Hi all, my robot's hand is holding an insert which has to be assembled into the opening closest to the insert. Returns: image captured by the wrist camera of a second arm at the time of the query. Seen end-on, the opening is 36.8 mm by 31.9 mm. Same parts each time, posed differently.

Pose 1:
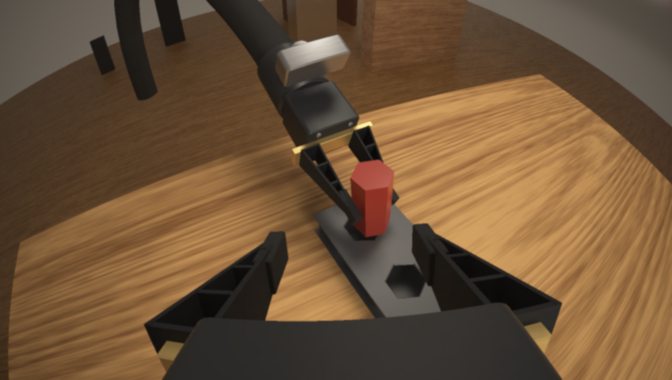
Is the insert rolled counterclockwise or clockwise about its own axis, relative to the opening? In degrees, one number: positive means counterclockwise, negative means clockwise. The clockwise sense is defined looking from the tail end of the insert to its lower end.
+6.7
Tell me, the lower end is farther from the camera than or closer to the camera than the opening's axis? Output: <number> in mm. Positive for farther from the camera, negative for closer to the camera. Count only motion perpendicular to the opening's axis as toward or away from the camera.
+4.7
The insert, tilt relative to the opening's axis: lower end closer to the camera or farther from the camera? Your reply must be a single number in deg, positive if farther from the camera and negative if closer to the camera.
+1.3
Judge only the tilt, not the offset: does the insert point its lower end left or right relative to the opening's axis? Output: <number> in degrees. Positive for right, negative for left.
+4.8
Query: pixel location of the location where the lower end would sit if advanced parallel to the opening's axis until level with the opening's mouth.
[371, 223]
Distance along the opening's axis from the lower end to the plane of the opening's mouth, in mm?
1.7 mm

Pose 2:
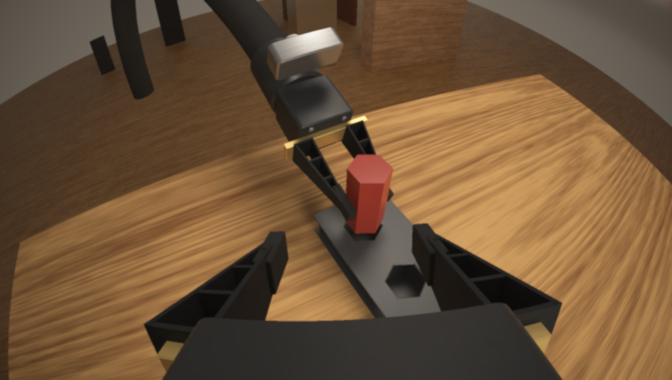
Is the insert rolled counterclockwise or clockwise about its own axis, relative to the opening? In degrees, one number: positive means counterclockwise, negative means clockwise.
0.0
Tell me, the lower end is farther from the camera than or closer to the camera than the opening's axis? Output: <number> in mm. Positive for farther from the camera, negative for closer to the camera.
0.0
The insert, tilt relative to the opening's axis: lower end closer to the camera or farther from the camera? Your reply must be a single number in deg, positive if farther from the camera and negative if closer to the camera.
0.0
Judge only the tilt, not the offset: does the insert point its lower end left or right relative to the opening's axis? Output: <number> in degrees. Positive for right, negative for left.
0.0
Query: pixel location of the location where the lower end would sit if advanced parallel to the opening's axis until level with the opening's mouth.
[363, 225]
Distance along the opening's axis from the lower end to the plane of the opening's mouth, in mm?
10.7 mm
